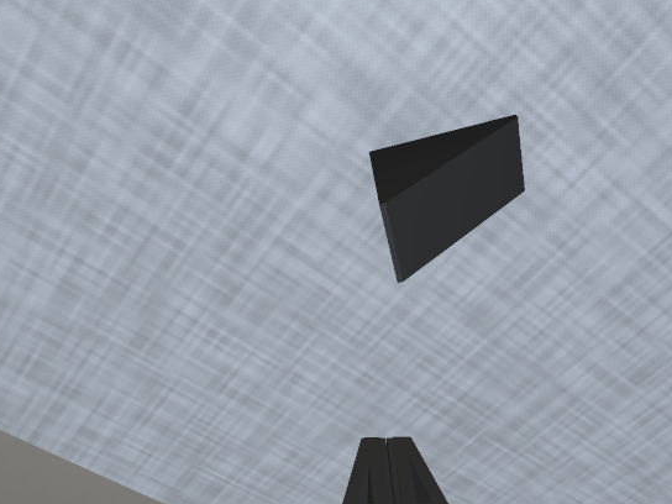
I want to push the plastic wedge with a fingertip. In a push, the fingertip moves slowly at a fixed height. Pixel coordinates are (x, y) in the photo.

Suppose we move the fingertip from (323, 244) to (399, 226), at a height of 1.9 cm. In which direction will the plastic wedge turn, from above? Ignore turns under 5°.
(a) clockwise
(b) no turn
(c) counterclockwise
c

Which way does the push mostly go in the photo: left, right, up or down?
right
